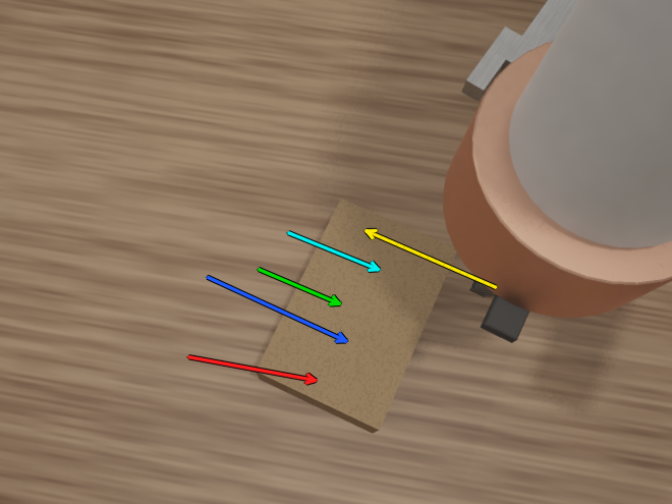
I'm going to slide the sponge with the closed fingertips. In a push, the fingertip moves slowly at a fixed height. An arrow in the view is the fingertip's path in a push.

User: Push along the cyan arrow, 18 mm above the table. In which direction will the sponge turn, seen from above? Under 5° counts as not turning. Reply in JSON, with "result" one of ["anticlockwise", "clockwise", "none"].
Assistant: {"result": "clockwise"}
